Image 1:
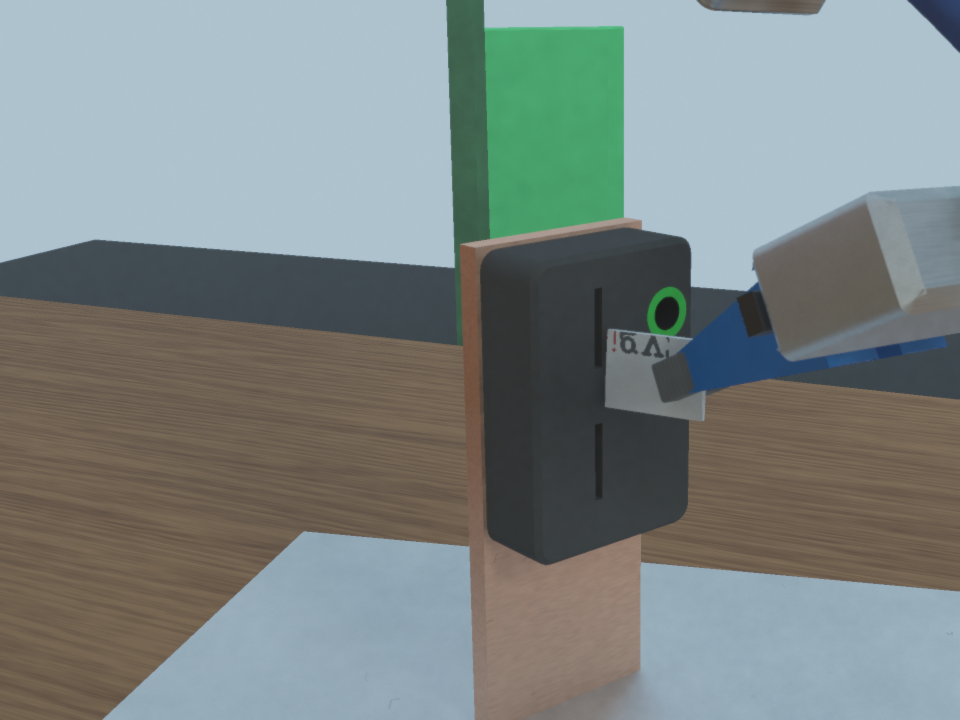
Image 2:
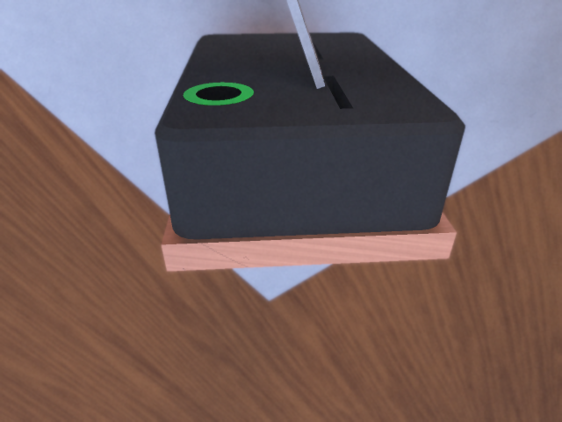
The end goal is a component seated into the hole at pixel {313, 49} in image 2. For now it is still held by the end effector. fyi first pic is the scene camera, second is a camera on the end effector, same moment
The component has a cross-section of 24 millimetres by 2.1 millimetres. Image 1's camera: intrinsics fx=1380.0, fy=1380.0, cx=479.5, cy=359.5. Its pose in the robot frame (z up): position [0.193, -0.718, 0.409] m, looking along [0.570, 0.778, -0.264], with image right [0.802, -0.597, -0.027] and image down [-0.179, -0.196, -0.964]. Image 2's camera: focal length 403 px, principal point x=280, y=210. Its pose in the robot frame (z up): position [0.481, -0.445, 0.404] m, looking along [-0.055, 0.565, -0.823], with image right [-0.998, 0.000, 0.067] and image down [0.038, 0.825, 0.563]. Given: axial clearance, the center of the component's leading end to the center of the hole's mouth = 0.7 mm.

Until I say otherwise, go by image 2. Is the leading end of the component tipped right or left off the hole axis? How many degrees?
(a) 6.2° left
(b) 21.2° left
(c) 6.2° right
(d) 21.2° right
d

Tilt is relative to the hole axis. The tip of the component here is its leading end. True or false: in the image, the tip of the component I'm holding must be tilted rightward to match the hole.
False

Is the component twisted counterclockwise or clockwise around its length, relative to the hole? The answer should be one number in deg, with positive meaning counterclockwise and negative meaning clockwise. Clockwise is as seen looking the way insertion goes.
-3.8

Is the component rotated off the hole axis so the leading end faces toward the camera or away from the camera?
away

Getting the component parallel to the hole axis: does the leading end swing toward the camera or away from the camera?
toward

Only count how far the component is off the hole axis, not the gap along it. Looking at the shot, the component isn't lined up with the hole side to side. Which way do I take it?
Left

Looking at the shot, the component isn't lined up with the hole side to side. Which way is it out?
Right

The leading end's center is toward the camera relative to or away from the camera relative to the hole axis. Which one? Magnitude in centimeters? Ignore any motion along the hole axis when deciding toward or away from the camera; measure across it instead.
toward, 3.0 cm
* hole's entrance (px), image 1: x=598, y=461
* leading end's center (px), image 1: x=607, y=367
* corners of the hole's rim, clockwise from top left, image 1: x=595, y=424, x=602, y=422, x=602, y=498, x=595, y=500
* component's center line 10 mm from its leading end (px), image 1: x=636, y=371
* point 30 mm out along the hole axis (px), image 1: x=666, y=487
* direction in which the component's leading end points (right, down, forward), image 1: [-0.85, -0.12, 0.51]
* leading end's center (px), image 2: x=317, y=73
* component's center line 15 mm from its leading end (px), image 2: x=298, y=16
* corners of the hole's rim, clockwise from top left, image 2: x=304, y=41, x=312, y=41, x=323, y=59, x=313, y=59
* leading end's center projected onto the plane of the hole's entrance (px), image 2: x=317, y=75
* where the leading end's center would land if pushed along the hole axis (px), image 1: x=605, y=367
